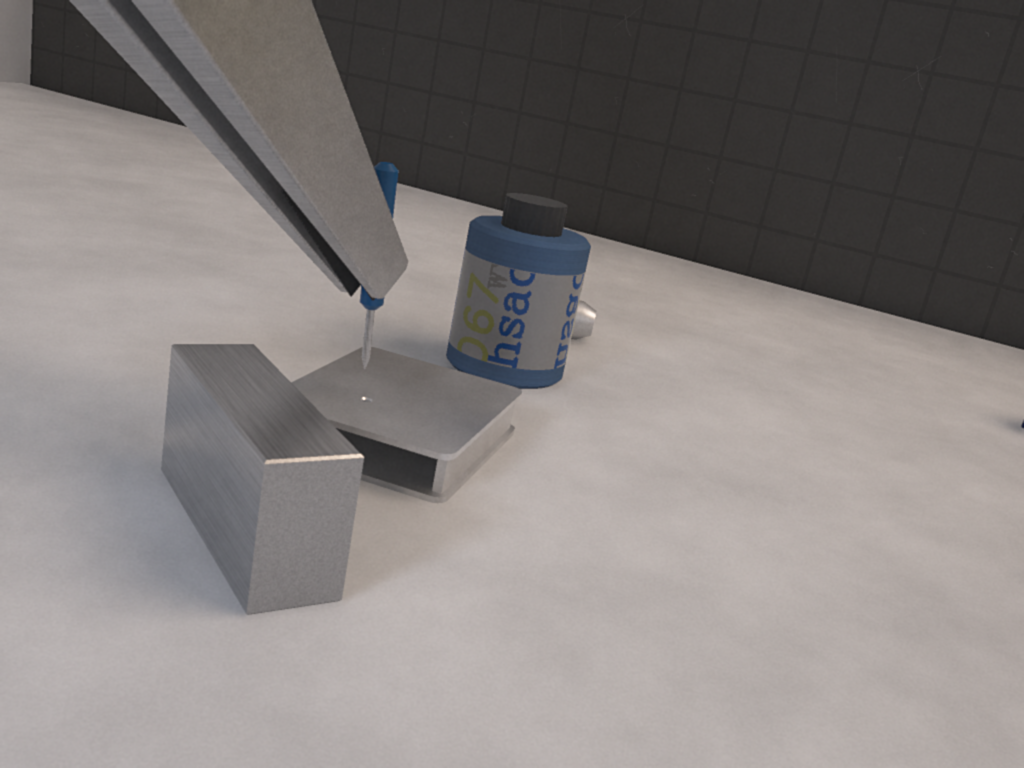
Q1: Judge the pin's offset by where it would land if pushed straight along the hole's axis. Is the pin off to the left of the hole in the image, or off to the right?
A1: It's off to the left.
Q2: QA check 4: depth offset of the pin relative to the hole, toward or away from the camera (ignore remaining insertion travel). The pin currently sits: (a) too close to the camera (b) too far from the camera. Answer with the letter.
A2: b
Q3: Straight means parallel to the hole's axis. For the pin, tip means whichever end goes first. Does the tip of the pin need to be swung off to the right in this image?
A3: No.
